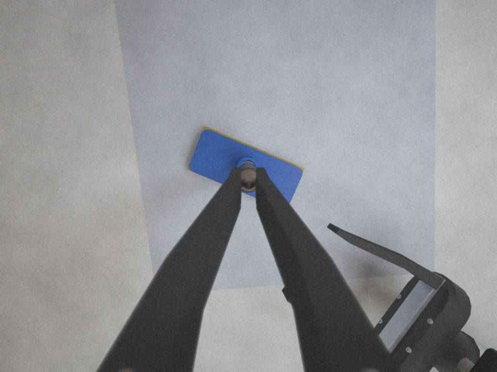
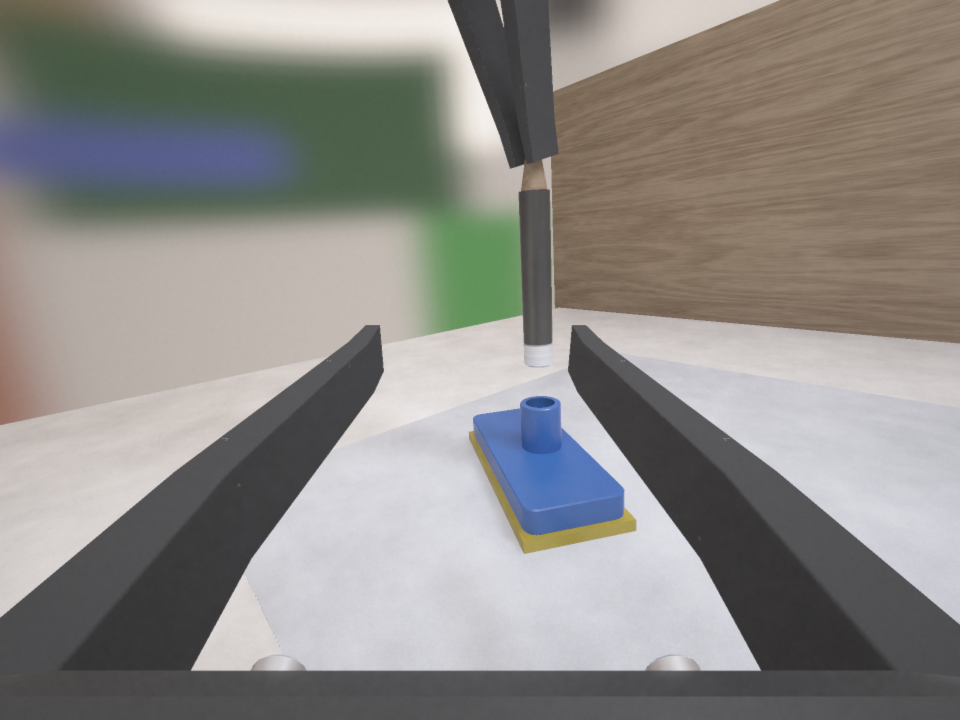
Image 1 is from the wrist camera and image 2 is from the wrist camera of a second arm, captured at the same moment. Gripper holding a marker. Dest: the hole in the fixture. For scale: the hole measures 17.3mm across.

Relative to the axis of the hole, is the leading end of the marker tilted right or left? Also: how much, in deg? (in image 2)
left, 1 degree
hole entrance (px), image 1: x=247, y=168
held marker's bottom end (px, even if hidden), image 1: x=247, y=169
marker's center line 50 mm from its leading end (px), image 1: x=247, y=174
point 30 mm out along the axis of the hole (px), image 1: x=247, y=170
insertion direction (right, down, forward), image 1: [0.00, -0.14, 0.99]
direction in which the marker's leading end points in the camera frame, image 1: [-0.01, -0.13, 0.99]
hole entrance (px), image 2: x=540, y=402
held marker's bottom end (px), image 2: x=538, y=364
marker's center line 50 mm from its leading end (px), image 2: x=536, y=277
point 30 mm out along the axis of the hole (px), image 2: x=538, y=353
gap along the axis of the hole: 23.8 mm
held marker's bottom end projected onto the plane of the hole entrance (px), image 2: x=540, y=402
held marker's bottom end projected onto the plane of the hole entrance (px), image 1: x=247, y=167
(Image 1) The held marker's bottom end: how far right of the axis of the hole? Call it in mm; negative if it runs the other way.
-0.3
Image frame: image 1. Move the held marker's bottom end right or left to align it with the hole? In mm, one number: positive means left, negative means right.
-0.3
